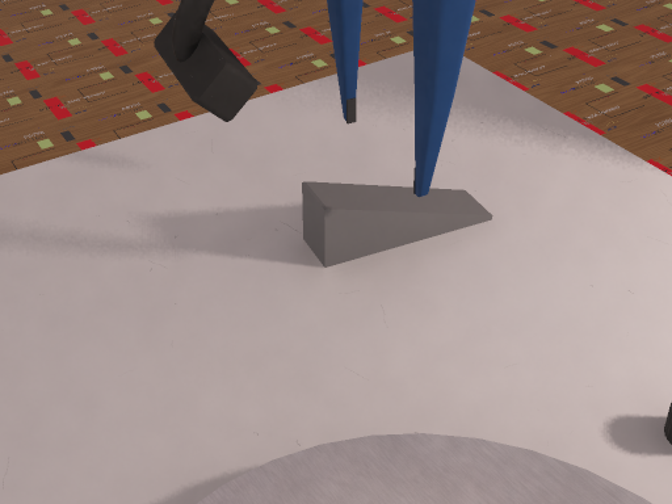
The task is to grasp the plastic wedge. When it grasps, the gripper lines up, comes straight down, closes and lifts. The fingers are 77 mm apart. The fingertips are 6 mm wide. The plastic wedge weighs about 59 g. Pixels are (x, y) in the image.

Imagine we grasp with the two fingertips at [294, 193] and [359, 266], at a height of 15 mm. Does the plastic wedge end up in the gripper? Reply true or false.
true
